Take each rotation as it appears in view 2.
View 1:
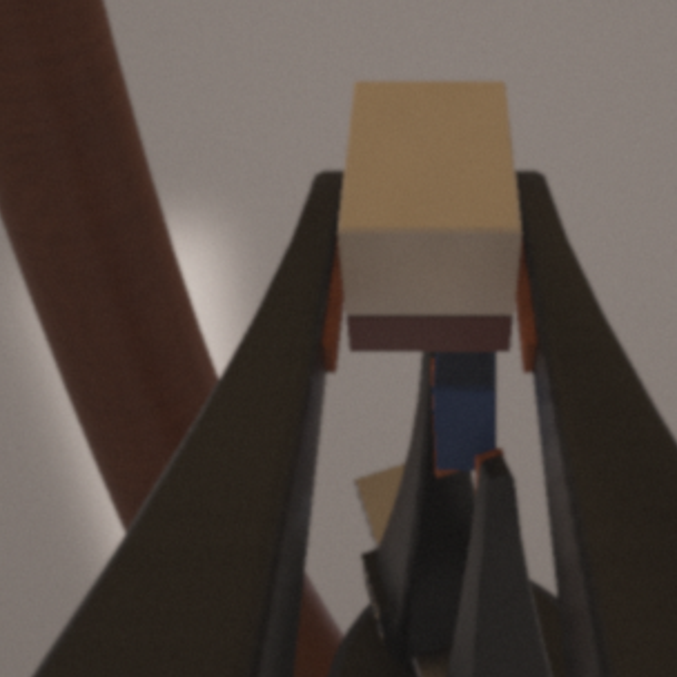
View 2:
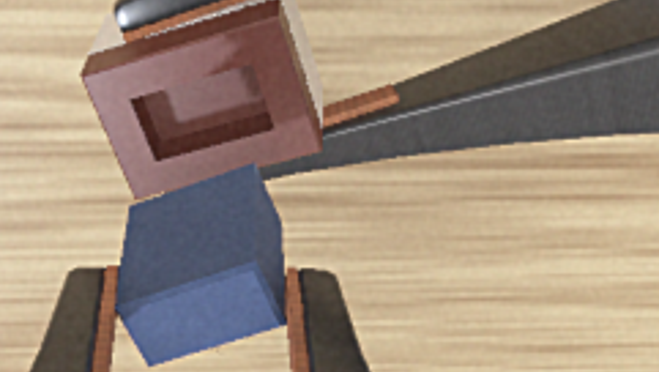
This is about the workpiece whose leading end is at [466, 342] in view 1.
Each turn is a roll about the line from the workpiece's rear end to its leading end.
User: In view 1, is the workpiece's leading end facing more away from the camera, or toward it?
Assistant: toward
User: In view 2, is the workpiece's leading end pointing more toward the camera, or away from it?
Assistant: away
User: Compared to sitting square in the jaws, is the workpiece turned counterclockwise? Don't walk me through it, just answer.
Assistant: yes
